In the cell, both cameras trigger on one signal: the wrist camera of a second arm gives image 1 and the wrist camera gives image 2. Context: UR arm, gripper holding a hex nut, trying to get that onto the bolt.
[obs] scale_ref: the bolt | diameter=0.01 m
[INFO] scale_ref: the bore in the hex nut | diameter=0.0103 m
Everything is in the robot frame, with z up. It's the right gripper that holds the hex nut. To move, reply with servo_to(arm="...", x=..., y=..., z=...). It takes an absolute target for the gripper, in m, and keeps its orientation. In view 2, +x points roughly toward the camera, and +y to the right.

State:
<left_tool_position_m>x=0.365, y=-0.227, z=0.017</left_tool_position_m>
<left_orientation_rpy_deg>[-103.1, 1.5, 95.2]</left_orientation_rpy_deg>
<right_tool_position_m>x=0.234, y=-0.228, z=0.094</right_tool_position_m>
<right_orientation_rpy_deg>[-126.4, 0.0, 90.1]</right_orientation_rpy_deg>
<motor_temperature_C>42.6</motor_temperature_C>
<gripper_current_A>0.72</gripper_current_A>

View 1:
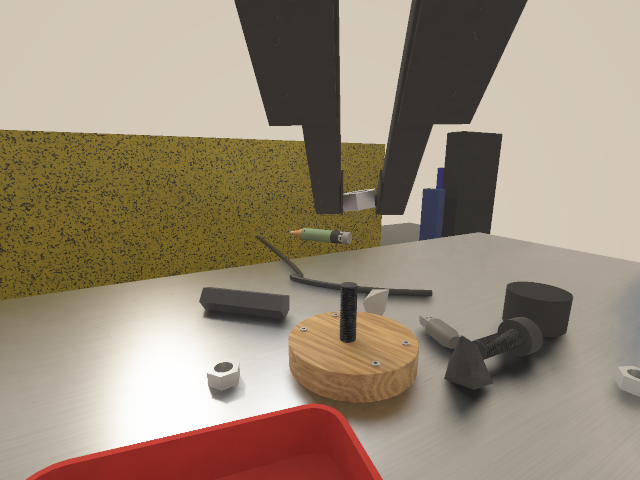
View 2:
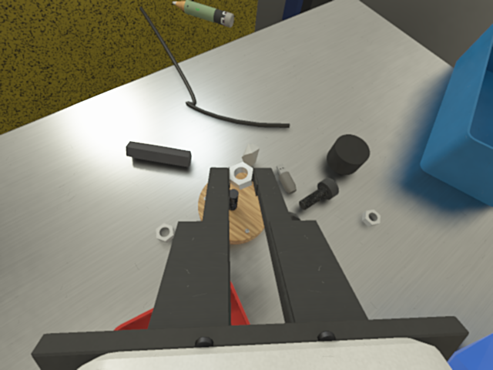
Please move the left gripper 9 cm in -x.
servo_to(arm="left", x=0.275, y=-0.227, z=0.017)
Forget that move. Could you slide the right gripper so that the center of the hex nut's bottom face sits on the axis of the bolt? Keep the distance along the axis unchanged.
servo_to(arm="right", x=0.227, y=-0.233, z=0.094)
